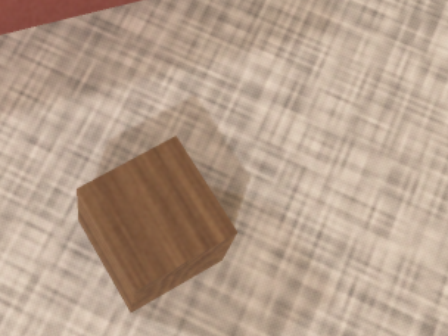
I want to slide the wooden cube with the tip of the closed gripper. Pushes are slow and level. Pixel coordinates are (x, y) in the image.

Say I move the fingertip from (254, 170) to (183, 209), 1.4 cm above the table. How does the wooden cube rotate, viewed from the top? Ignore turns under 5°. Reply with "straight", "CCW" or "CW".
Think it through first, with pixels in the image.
In the image, it goes mostly left.
The center of mass is at (153, 226).
The push's line passes through the center of mass.
Pushing left, through the center of mass, slides it with almost no turn.
Answer: straight
